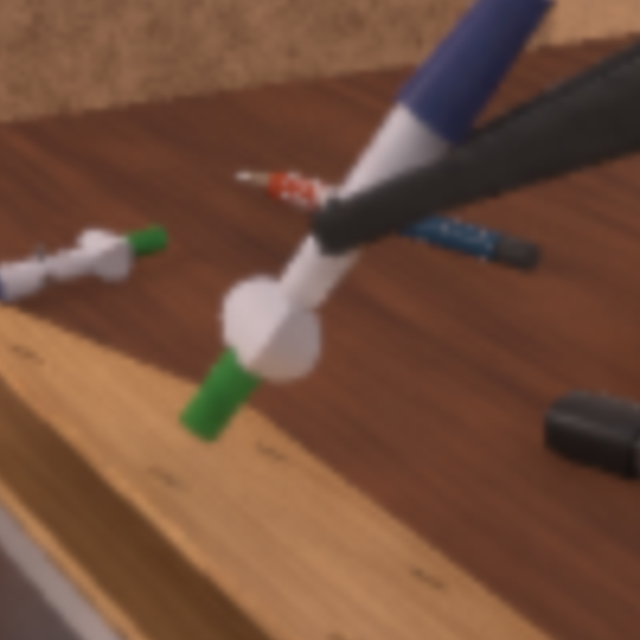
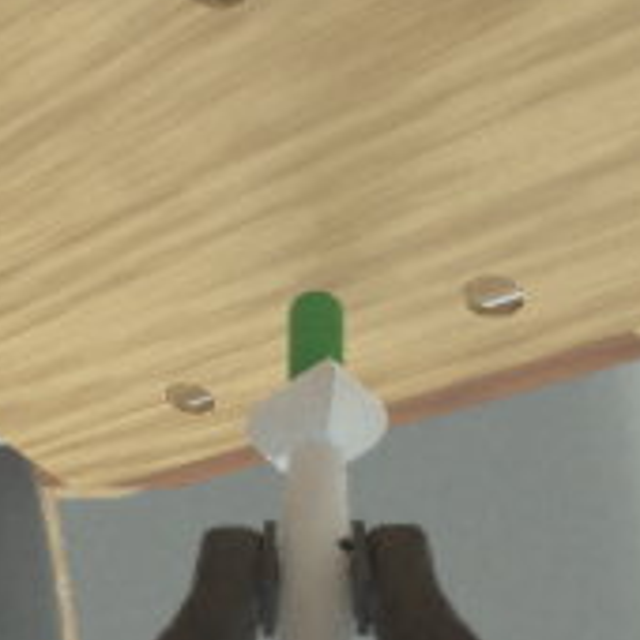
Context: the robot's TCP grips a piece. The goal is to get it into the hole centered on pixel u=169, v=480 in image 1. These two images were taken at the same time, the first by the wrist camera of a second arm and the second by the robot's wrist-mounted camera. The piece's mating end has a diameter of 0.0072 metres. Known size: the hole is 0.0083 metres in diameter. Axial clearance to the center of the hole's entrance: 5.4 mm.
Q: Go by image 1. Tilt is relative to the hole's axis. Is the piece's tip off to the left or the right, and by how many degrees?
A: The left, 8.6°

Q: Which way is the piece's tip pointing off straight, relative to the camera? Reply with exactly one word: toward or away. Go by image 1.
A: away

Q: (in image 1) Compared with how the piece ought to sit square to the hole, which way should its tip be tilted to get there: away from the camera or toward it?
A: Toward it

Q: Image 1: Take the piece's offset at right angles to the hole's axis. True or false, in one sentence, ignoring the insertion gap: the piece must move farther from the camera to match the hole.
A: False, it must not move farther from the camera.

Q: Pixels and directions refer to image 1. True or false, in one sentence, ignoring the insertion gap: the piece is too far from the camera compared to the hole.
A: True, it is too far from the camera.

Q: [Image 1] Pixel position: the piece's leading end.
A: (196, 429)

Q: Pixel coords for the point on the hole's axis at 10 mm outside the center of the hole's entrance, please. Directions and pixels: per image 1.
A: (200, 421)

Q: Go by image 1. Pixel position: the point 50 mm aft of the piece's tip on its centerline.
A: (388, 172)

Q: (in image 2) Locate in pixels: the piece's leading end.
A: (316, 311)

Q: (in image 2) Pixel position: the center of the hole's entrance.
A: (492, 296)

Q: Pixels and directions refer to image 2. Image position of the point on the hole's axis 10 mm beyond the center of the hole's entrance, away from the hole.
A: (482, 357)

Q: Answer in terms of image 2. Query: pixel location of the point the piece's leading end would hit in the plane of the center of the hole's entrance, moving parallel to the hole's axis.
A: (323, 279)

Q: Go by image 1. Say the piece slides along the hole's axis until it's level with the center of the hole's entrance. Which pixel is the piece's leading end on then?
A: (181, 458)
